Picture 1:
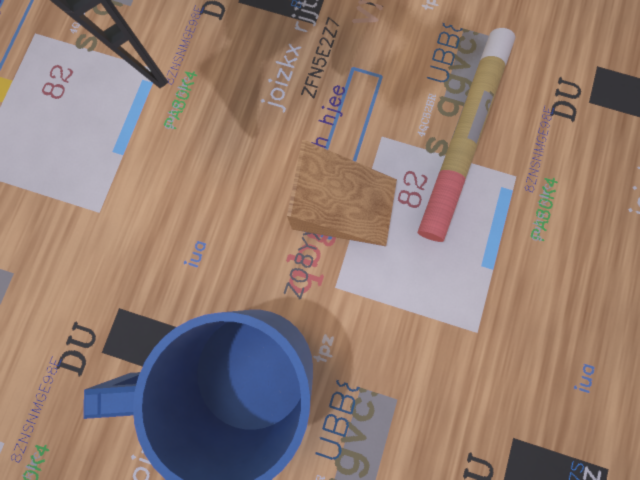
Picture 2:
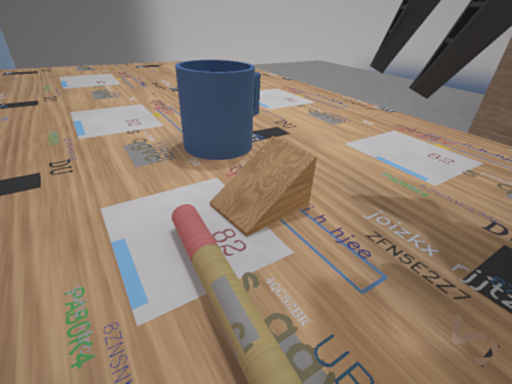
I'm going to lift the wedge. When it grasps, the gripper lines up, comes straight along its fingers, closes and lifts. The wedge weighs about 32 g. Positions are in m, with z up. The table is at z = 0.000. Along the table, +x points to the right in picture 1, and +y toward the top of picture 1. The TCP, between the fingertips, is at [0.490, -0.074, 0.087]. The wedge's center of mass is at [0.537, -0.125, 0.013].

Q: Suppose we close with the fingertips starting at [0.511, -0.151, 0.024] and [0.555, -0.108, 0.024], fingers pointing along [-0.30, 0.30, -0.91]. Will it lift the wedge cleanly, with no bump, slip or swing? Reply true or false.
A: false
